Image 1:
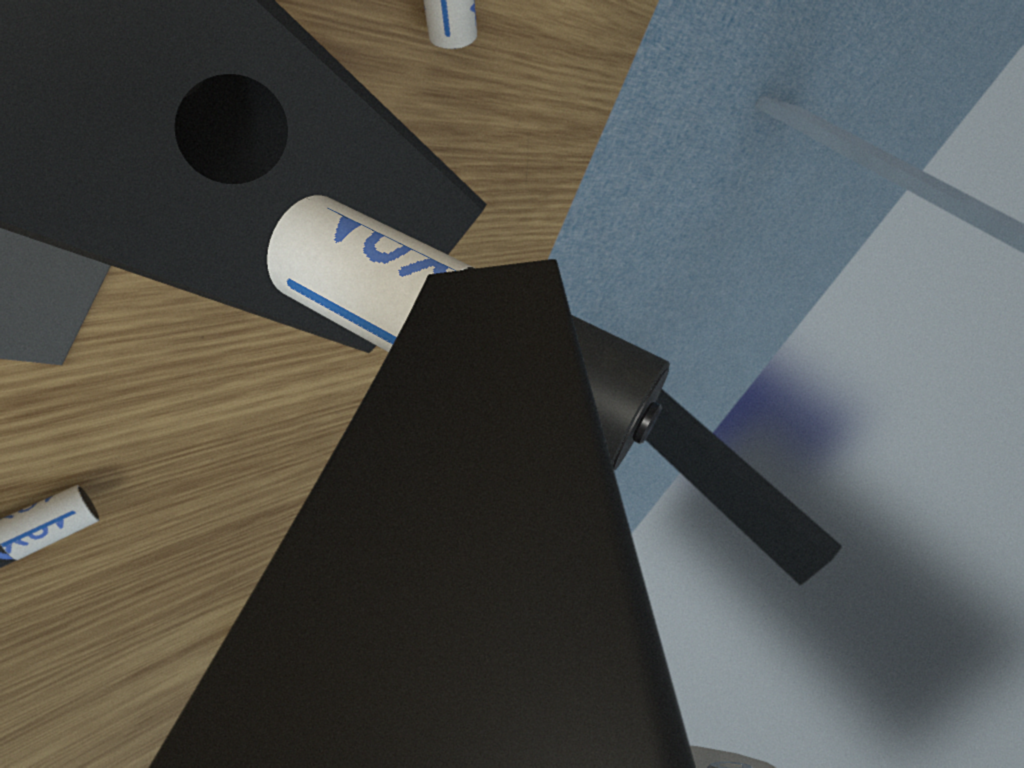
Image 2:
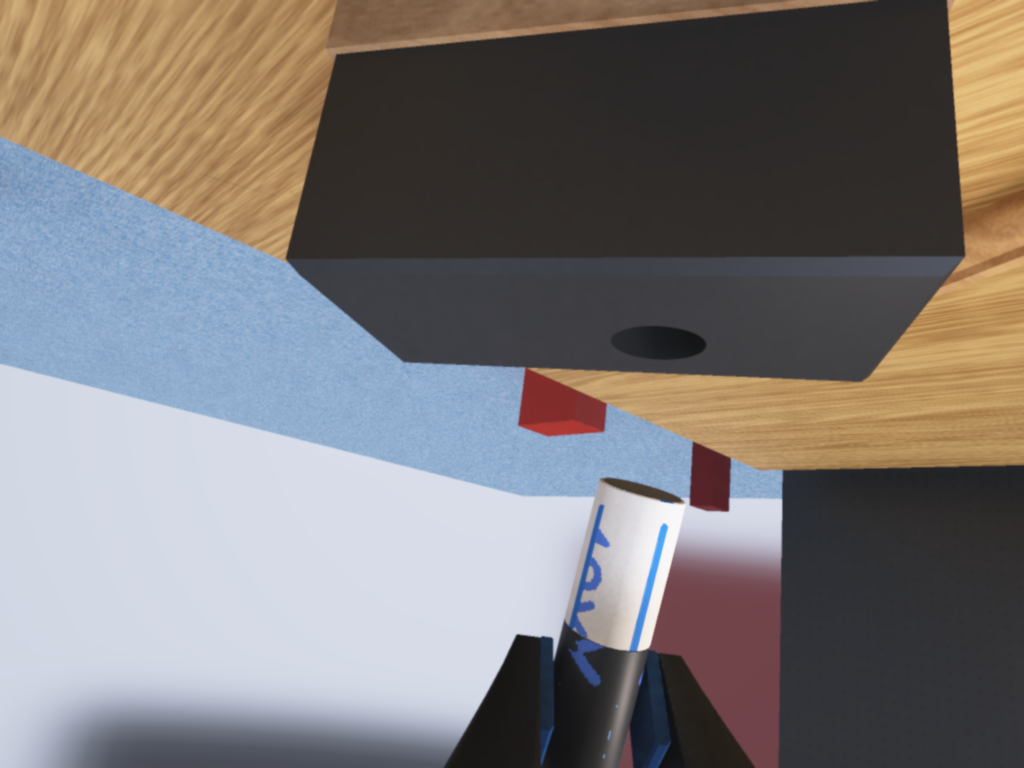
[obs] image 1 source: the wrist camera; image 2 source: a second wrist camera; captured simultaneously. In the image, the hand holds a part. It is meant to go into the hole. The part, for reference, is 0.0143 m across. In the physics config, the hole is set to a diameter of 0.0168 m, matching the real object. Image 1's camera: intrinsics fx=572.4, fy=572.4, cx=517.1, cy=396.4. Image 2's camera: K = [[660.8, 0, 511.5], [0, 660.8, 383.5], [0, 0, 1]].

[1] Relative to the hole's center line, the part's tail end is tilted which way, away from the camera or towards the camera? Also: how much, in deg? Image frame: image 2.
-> Away, 15.7 degrees
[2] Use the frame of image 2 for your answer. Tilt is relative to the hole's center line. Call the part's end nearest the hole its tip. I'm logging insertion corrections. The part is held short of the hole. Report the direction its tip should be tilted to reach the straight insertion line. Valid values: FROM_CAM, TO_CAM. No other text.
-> FROM_CAM
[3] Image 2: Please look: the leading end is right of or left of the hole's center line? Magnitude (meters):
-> Left, 0.0009 m
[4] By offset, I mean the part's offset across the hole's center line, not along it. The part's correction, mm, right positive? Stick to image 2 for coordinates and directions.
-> 0.9 mm
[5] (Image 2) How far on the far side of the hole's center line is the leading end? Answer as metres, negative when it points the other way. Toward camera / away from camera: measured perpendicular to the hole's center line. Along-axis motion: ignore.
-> -0.0035
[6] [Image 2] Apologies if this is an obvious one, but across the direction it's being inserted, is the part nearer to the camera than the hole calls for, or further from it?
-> nearer
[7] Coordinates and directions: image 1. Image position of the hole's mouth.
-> (234, 132)
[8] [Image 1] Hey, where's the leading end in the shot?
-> (308, 246)
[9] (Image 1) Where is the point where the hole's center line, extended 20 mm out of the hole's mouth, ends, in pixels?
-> (296, 198)
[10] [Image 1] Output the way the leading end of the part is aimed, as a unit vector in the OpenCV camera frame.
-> [-0.85, -0.46, 0.27]
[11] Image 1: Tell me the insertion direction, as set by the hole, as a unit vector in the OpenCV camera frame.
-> [-0.63, -0.65, 0.42]
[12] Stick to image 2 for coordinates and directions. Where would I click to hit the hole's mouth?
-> (657, 343)
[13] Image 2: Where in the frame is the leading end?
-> (642, 488)
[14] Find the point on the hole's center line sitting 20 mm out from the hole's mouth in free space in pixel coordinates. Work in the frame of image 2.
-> (650, 453)
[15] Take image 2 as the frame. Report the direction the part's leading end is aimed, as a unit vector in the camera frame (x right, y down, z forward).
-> [0.24, -0.97, -0.02]
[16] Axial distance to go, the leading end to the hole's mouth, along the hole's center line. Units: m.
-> 0.0267 m
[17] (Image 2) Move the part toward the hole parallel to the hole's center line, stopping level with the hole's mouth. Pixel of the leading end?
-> (653, 336)
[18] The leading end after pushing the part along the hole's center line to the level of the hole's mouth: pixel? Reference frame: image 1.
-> (225, 153)
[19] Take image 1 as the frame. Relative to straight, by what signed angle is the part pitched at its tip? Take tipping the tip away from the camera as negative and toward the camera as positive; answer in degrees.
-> +6.7°
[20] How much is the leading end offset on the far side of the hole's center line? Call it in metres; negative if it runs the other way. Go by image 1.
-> 0.0016
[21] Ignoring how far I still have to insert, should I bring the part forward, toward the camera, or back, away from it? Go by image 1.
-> I should bring it forward.
